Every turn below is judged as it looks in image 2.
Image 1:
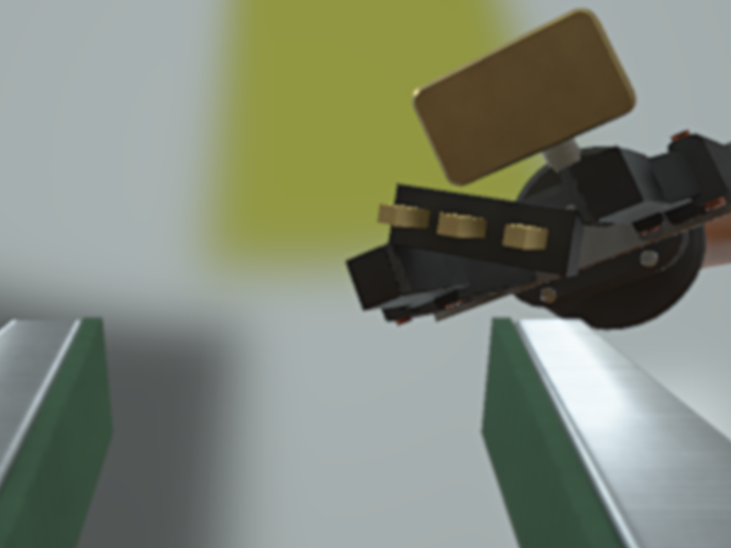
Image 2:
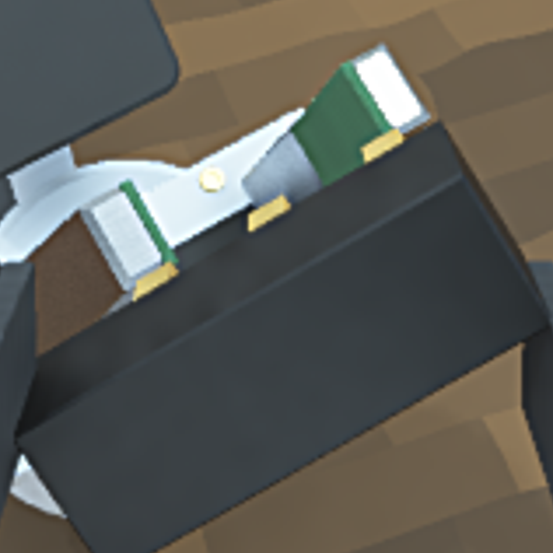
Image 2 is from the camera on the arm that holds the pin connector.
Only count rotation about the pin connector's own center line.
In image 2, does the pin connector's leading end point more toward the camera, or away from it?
Away

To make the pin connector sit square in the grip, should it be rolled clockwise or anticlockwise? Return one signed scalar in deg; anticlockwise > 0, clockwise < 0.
-31

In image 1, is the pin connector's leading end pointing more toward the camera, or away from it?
Toward

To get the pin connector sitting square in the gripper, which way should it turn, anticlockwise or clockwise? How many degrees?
31 deg clockwise
